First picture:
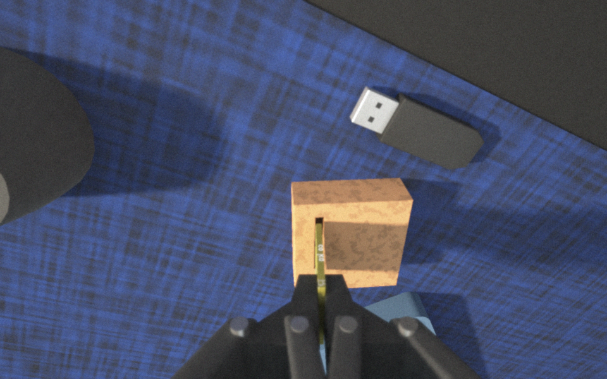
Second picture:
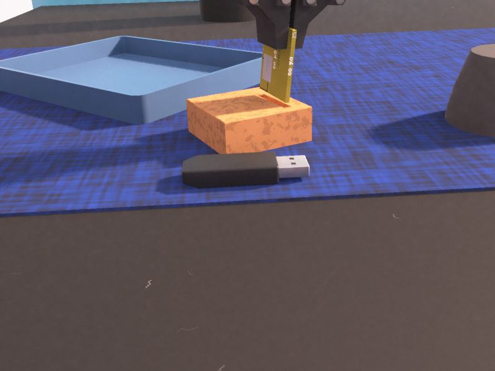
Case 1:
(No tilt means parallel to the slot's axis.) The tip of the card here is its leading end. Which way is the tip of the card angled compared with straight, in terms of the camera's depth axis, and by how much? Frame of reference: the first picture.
Away from the camera, 4°

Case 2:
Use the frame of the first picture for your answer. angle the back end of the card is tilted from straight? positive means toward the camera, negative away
+4°

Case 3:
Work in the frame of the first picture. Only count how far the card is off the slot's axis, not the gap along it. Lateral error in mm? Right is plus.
-0.8 mm

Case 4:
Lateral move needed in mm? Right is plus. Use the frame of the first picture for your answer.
0.8 mm

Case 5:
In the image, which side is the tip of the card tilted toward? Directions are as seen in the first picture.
Right

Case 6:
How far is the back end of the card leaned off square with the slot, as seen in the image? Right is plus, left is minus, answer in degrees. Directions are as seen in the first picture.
-4°

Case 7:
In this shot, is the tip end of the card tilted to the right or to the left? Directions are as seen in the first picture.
It's tilted to the right.
